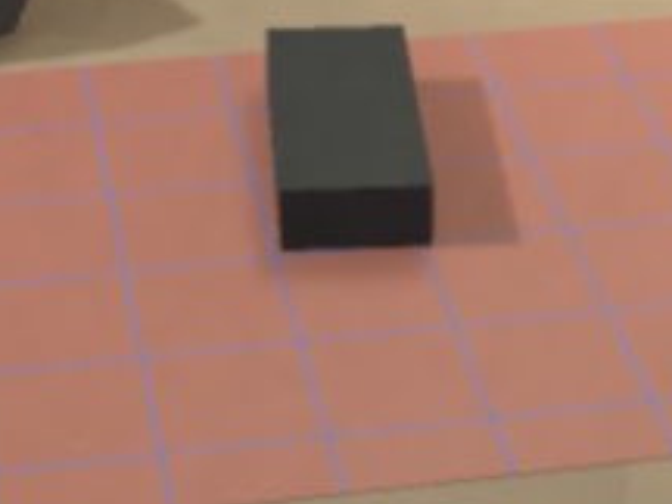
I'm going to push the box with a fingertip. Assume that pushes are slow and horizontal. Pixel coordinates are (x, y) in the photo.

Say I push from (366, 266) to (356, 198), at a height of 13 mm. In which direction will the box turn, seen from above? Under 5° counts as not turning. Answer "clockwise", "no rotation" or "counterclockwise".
no rotation
